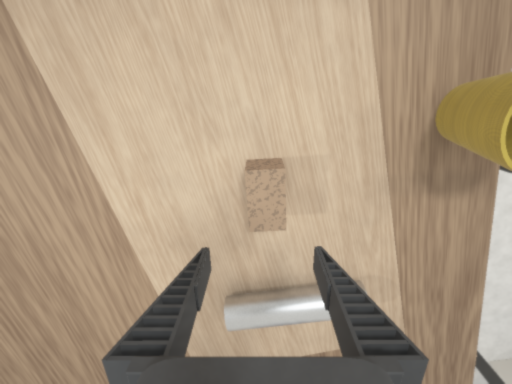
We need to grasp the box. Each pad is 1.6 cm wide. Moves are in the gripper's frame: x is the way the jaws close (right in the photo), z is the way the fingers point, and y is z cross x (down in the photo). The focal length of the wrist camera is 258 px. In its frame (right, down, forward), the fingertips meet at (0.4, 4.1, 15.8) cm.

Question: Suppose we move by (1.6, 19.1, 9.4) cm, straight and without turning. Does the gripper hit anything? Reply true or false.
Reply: false
